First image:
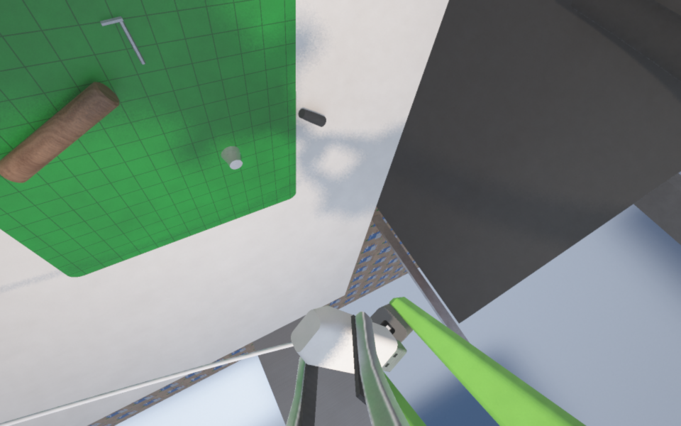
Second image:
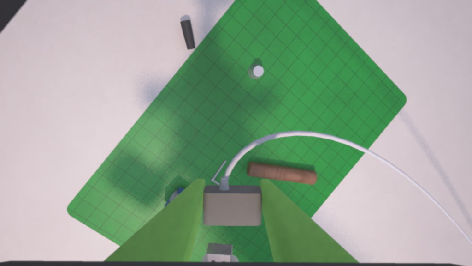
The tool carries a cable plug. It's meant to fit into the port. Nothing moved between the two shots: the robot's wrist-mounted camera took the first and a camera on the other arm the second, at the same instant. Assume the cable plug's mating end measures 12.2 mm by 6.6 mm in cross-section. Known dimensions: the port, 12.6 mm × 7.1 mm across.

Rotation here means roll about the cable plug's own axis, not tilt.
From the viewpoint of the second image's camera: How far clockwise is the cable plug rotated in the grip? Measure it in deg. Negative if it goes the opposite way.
+13
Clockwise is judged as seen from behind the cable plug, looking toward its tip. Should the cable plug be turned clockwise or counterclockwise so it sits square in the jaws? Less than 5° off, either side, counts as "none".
Clockwise
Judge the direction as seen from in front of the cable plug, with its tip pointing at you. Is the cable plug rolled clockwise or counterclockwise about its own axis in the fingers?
Clockwise
